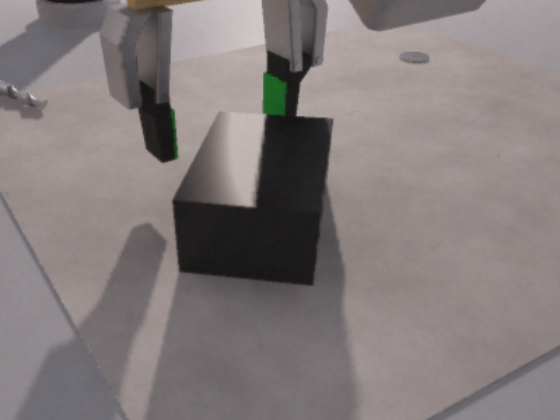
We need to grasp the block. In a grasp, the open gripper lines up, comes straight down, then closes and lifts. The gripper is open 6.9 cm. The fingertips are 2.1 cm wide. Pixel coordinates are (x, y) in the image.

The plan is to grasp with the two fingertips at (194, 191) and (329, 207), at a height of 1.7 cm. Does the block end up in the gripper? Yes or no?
Yes
